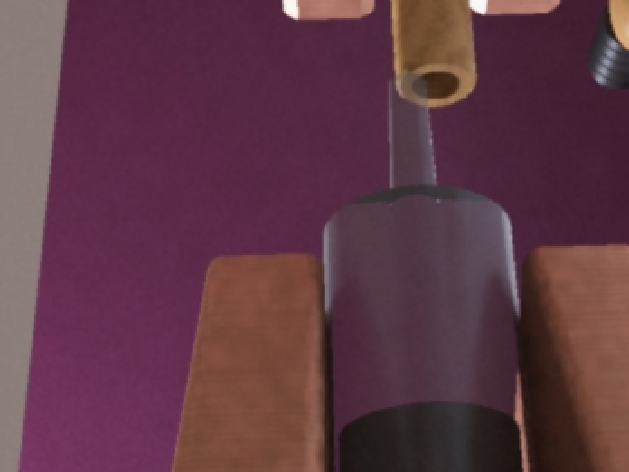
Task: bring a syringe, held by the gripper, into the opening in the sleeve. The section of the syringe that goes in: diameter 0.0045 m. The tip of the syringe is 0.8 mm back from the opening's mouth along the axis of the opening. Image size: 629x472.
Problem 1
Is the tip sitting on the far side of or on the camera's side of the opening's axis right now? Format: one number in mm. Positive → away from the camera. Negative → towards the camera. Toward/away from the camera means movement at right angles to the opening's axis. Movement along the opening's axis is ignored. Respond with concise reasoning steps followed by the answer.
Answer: Tip at (407, 83), opening at (436, 85)
Gap along the axis ≈ 0.8 mm
Pushed straight in, it lands at (406, 77)
Its miss has a component of 10.4 px towards the camera
Scale that way ≈ 5.82 px/mm
Offset = 10.4 / 5.82 = 1.8 mm
Answer: -1.8

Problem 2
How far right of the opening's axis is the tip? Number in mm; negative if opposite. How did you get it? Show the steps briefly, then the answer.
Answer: Tip at (407, 83), opening at (436, 85)
Gap along the axis ≈ 0.8 mm
Pushed straight in, it lands at (406, 77)
Its miss has a component of 28.9 px left
Scale that way ≈ 9.94 px/mm
Offset = 28.9 / 9.94 = 2.9 mm
Answer: -2.9

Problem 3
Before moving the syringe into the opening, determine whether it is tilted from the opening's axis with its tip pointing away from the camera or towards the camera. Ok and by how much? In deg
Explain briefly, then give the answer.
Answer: If it were straight, the syringe would be seen about 55° from end-on
It's seen about 54° from end-on
Its rear end leans 55 - 54 = 1° towards the camera, so its tip points away from the camera
Answer: 1° away

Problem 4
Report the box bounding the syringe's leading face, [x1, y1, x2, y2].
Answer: [389, 72, 425, 94]

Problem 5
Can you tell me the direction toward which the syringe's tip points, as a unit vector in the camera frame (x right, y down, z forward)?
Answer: [-0.03, -0.90, 0.44]

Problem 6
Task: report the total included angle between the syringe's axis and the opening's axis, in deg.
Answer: 1
